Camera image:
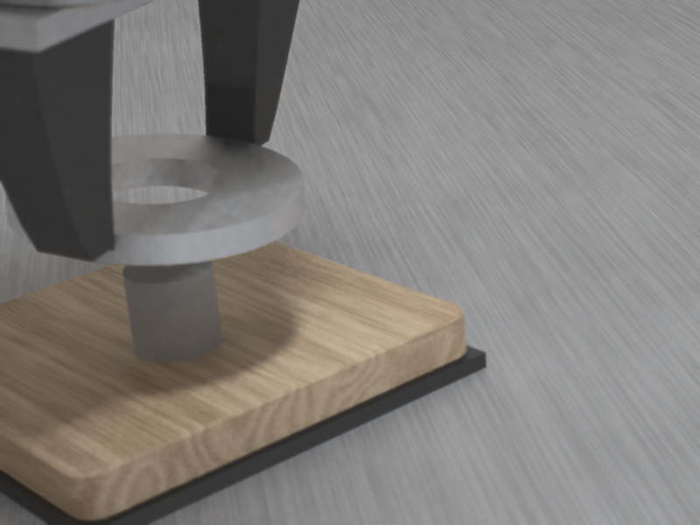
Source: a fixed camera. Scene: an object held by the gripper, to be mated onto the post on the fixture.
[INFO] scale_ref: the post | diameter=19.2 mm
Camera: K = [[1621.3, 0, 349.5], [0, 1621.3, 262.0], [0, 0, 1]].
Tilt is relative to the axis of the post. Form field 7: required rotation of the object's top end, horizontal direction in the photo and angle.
Left, 6°
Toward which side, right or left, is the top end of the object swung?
right
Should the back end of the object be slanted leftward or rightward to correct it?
It should be slanted leftward.
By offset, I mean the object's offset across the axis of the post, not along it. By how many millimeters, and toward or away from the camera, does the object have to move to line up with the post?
4 mm away from the camera.
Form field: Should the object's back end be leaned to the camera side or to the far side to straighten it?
The back end should be leaned 3° to the far side.
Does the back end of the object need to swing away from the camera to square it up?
Yes
